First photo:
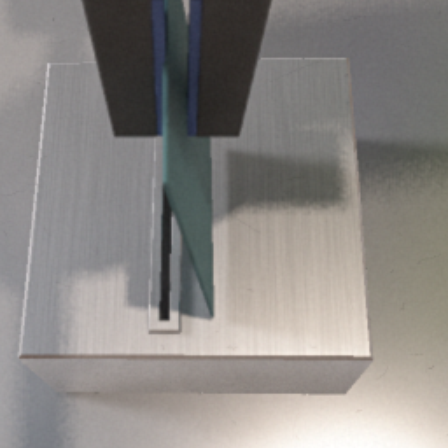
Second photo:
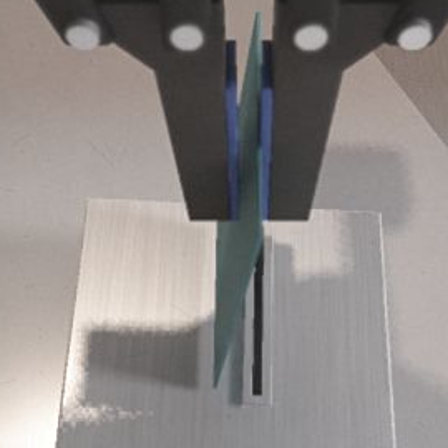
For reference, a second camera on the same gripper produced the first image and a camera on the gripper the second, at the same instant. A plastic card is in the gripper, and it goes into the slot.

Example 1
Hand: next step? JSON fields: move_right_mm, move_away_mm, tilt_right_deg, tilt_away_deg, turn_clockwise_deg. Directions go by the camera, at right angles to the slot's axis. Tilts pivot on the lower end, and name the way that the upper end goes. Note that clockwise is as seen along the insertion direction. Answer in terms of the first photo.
{"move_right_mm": -12.7, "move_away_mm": 1.6, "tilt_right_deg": 4, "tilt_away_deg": 0, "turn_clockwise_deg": 1}
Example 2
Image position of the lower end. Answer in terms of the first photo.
(211, 225)
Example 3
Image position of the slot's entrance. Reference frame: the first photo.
(166, 226)
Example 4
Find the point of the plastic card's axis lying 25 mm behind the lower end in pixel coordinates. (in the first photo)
(201, 188)
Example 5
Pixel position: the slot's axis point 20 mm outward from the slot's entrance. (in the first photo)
(161, 196)
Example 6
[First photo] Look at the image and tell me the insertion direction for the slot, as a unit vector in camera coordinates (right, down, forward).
[0.06, 0.38, 0.93]
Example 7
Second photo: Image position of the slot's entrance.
(258, 306)
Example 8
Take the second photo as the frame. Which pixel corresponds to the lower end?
(216, 303)
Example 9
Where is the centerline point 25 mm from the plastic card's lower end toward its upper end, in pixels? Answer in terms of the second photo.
(225, 264)
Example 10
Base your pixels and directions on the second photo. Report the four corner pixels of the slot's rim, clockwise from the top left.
(255, 225), (264, 226), (261, 395), (252, 395)
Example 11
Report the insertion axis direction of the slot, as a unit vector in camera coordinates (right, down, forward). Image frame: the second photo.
[-0.06, 0.39, 0.92]
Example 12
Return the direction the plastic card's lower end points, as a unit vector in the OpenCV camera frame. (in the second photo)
[-0.14, 0.40, 0.91]
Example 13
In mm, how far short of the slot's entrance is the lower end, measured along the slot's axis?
0.5 mm
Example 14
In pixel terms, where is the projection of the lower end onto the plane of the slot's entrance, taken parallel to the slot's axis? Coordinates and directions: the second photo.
(216, 304)
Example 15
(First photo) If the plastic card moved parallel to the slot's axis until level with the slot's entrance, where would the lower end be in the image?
(211, 226)
